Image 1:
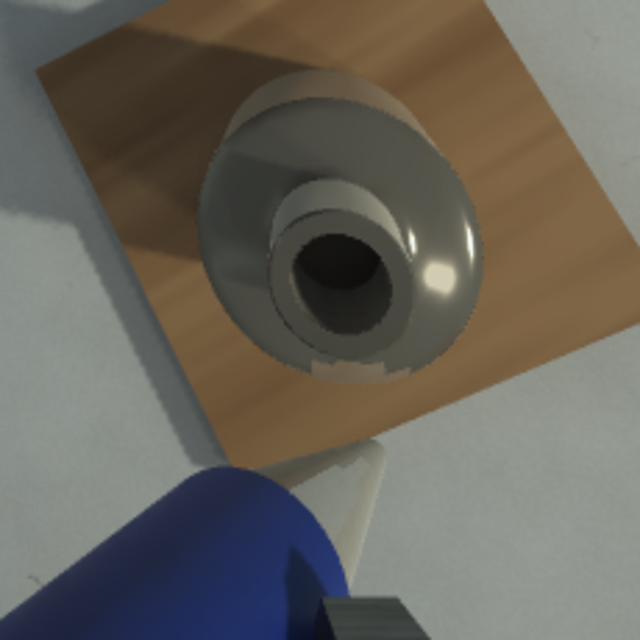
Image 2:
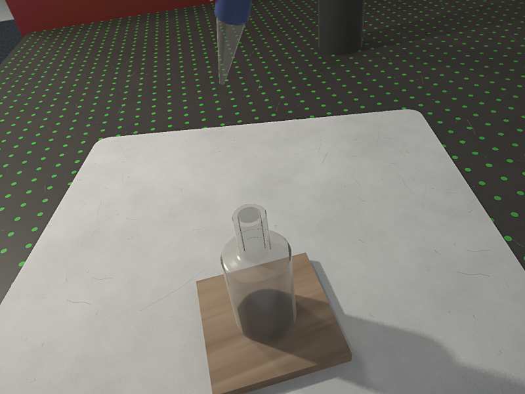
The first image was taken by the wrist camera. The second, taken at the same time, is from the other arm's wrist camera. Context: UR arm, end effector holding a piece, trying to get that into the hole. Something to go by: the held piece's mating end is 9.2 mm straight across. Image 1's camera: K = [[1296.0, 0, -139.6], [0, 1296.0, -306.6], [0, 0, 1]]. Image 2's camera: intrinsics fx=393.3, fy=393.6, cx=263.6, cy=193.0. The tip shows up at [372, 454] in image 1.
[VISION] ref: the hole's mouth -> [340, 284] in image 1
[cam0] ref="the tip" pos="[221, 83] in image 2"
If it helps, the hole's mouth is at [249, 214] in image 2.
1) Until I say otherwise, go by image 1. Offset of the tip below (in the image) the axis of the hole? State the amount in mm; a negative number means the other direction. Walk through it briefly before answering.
Tip at [372, 454], hole at [340, 284]
Gap along the axis ≈ 66.2 mm
Pushed straight in, it lands at [344, 254]
Its miss has a component of 29.8 px toward the top of the picture
Scale that way ≈ 9.32 px/mm
Offset = 29.8 / 9.32 = 3.2 mm
Final answer: -3.2

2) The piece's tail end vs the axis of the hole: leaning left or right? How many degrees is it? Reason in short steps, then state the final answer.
Tip at [372, 454]
20 mm back along its center line: [271, 556]
If it were straight, that would be at [391, 583]
The difference has a component of 120.9 px left
At about 19.57 px/mm, that's 120.9 / 19.57 = 6.2 mm
Its tail end leans asin(6.2 / 20) = 18° that way, so its tip points right
Final answer: 18° left

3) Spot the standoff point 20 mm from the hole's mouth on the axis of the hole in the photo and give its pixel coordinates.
[346, 328]

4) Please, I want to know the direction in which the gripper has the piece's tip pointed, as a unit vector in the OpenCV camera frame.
[0.59, 0.18, 0.79]

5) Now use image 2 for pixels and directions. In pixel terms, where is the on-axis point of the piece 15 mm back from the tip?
[227, 41]

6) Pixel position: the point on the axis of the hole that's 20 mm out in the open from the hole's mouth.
[243, 180]

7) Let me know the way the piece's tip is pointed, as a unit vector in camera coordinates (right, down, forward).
[-0.20, 0.70, 0.68]

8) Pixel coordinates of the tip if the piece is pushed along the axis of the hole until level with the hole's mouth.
[246, 219]

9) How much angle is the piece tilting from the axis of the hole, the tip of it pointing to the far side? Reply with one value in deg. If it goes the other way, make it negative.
7

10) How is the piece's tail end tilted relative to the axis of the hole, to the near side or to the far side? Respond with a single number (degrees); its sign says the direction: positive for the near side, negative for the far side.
7
